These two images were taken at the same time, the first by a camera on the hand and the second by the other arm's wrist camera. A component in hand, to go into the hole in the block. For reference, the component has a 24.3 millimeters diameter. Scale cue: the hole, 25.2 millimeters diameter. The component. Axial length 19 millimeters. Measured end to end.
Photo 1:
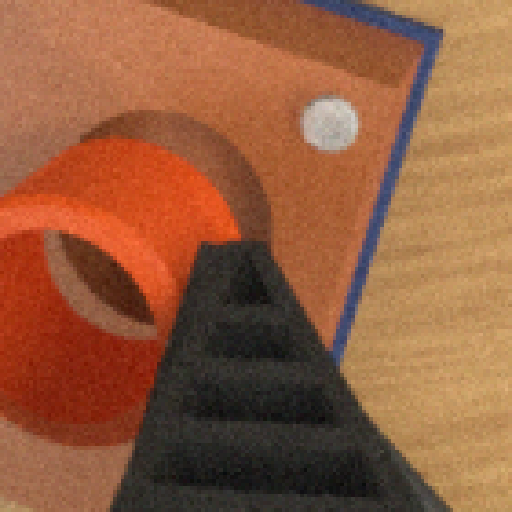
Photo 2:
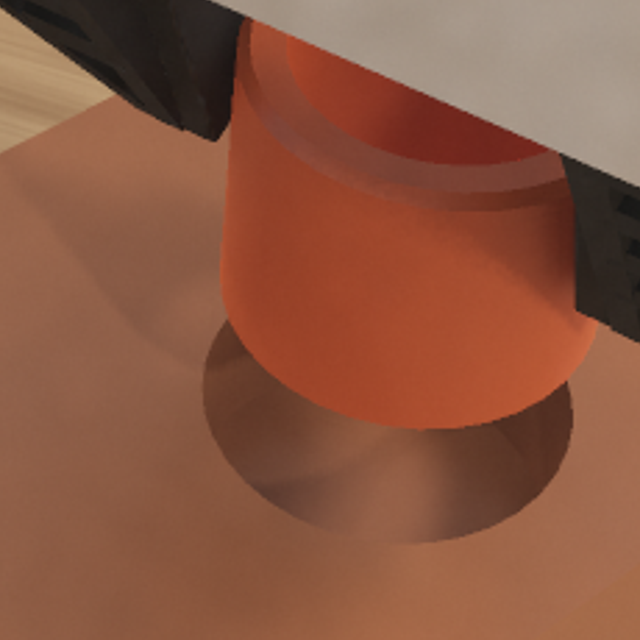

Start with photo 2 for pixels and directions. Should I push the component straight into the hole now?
Yes. It's lined up and straight, so push it straight in.
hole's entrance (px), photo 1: (161, 222)
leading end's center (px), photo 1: (128, 254)
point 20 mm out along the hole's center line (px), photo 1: (98, 288)
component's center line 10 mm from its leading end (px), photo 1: (94, 290)
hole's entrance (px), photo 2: (386, 394)
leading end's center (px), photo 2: (408, 281)
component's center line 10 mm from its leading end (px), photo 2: (428, 170)
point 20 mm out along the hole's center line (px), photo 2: (424, 182)
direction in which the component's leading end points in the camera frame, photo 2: [-0.02, 0.66, 0.75]
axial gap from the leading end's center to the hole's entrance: 10.9 mm
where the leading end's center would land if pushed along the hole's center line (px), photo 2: (389, 392)
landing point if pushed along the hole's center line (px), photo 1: (161, 220)
